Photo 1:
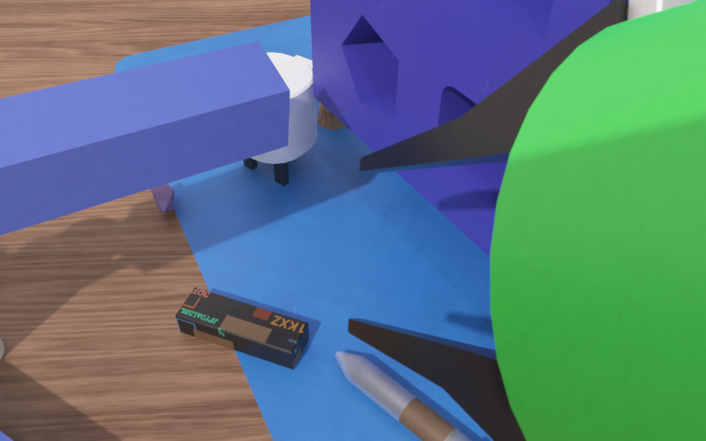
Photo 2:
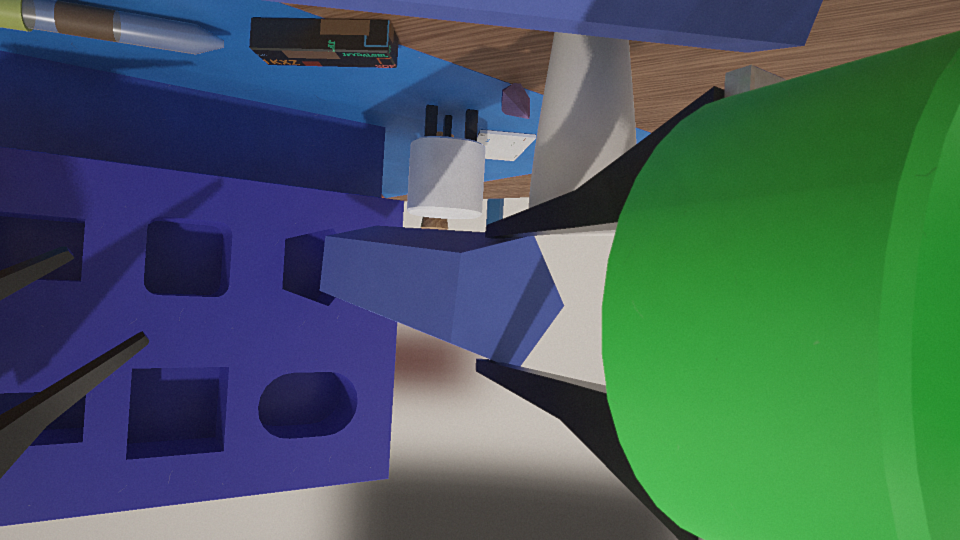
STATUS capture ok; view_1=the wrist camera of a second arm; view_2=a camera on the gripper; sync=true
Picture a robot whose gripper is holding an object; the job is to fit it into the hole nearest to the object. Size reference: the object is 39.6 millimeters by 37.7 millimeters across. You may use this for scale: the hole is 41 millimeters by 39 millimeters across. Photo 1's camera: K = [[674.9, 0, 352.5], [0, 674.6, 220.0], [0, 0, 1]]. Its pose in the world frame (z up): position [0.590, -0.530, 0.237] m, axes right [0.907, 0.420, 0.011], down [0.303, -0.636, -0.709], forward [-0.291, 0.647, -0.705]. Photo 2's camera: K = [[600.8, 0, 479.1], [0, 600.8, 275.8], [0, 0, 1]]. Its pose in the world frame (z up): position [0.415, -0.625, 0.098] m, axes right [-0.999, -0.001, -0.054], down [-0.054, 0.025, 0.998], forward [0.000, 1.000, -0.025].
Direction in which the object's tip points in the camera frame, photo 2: [-0.51, -0.09, 0.85]
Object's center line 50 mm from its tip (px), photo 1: [138, 130]
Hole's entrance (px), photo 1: [370, 68]
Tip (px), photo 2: [358, 266]
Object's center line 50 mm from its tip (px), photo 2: [402, 277]
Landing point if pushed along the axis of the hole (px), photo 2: [329, 267]
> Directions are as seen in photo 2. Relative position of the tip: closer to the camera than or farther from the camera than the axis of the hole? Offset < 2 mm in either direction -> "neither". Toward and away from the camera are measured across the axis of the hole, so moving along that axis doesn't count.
Farther
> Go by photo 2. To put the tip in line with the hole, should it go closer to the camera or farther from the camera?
Closer
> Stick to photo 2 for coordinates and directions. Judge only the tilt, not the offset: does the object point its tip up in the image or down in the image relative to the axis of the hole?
Up
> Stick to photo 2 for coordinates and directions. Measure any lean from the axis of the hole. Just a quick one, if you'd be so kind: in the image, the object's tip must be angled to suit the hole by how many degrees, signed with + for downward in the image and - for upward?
+5°
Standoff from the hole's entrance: 43.9 mm
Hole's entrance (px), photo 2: [318, 266]
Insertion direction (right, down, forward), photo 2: [-0.52, -0.01, 0.86]
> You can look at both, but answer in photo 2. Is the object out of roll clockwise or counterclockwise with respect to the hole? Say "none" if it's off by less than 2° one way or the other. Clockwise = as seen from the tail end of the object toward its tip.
none
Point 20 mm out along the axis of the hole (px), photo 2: [329, 265]
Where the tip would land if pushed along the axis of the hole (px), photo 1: [362, 61]
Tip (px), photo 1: [266, 95]
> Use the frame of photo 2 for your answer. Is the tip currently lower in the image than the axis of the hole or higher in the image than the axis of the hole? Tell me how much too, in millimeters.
Lower, 0.7 mm
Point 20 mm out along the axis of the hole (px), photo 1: [328, 84]
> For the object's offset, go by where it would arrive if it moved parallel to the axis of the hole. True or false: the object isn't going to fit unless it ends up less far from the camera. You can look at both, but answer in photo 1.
True
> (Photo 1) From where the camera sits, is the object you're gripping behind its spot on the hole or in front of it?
Behind
